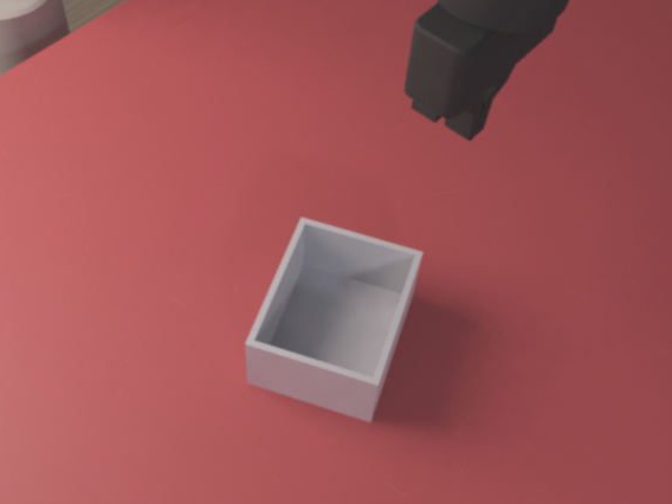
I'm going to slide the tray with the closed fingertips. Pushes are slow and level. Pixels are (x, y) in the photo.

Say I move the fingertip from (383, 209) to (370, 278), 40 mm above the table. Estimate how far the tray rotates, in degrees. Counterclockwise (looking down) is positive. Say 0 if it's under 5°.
-15

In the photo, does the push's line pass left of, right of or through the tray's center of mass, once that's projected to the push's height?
Right of it

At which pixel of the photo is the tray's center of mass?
(334, 322)
